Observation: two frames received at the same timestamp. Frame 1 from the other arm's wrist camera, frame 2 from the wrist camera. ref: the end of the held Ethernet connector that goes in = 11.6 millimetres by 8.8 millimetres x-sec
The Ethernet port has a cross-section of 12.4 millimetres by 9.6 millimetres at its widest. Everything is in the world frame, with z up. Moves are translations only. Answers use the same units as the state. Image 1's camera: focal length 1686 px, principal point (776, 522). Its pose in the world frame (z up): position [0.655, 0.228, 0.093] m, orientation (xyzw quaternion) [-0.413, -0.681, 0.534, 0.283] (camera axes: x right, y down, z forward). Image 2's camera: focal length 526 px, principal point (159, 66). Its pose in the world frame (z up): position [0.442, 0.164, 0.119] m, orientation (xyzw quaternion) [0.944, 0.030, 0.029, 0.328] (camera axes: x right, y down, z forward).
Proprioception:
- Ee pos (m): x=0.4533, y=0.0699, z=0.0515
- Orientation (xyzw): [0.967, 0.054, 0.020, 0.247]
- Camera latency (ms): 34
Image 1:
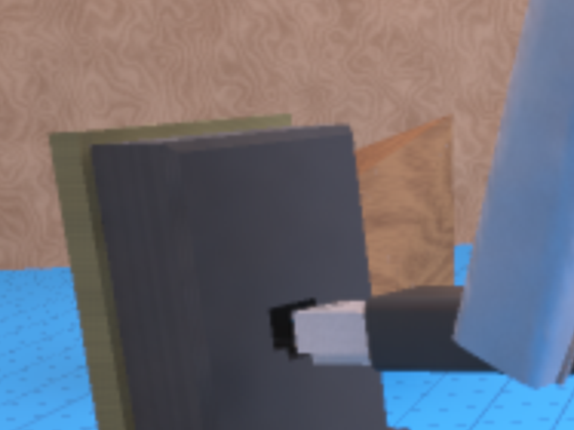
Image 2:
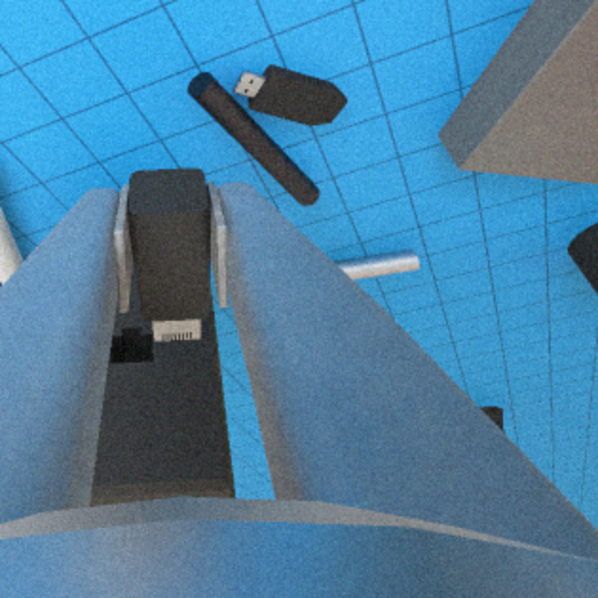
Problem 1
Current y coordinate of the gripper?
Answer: 0.0699 m
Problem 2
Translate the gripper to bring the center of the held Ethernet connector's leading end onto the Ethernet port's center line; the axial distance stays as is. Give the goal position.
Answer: x=0.4404, y=0.0684, z=0.0496
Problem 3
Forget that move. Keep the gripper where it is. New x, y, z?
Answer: x=0.4533, y=0.0699, z=0.0515
